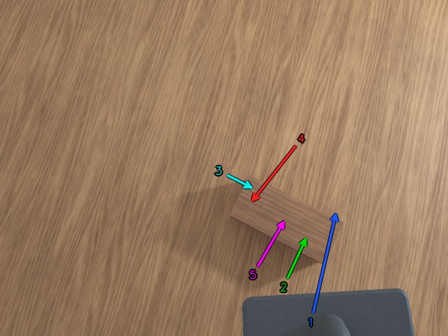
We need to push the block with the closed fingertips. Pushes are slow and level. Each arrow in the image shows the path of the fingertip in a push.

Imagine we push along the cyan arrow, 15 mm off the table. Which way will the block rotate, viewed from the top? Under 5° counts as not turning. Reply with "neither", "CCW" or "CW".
neither
